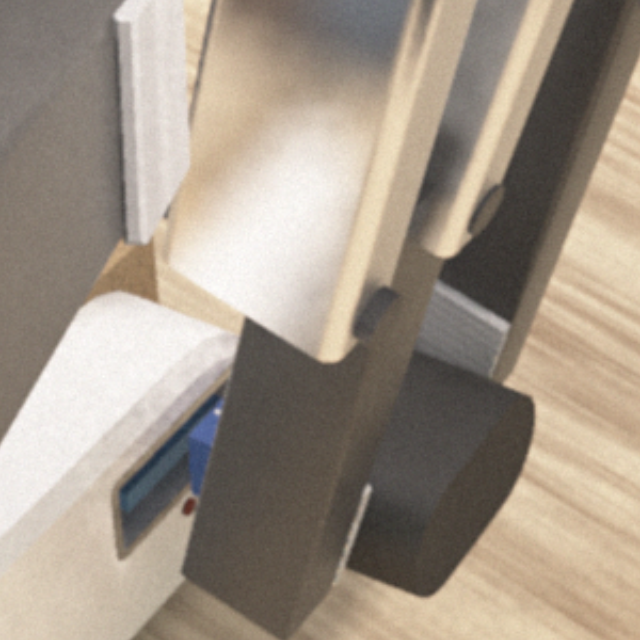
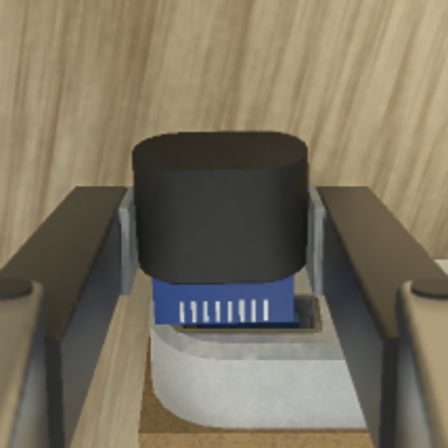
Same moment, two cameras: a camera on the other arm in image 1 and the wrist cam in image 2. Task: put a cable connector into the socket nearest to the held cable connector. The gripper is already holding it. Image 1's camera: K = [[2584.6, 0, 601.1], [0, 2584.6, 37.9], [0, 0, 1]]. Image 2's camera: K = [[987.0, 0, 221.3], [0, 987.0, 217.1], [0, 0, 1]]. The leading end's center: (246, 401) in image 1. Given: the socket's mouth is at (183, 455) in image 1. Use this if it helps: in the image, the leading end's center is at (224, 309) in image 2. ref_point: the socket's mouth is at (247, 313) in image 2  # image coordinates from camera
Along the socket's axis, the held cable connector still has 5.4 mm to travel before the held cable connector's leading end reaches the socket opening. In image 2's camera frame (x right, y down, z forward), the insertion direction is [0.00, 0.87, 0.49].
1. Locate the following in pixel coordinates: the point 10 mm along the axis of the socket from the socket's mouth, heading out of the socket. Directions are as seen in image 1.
(266, 490)
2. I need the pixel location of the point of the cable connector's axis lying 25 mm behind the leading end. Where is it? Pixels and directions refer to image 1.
(467, 490)
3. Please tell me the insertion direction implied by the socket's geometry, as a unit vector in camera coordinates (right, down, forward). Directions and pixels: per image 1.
[-0.89, -0.28, 0.37]
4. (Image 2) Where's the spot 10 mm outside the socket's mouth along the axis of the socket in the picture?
(248, 259)
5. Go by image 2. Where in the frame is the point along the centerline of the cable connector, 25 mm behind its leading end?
(219, 157)
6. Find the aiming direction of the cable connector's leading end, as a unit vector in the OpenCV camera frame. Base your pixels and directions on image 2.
[0.02, 0.89, 0.46]
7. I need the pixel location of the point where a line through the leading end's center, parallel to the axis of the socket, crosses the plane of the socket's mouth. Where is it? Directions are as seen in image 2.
(224, 338)
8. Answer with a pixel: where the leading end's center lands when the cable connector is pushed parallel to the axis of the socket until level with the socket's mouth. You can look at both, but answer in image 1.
(200, 383)
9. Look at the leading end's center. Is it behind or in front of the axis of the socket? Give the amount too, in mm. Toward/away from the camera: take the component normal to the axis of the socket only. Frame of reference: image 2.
in front, 7 mm
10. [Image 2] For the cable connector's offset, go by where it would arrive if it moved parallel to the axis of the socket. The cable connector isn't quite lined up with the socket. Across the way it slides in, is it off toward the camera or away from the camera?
toward
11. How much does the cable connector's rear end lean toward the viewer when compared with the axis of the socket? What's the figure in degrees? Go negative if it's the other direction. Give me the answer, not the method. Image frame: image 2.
-2
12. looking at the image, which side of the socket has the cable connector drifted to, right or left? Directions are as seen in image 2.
left
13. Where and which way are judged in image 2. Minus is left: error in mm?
-4 mm
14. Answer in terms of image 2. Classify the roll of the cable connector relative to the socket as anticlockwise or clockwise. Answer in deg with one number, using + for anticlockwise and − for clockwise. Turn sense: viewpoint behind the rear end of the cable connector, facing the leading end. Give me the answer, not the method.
0
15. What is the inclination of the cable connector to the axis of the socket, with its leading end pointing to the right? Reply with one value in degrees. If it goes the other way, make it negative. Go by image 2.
1
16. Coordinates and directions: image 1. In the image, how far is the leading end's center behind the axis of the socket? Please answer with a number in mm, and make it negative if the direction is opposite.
-3
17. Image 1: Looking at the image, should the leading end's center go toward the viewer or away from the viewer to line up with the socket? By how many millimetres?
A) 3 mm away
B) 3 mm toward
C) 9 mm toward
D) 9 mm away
A
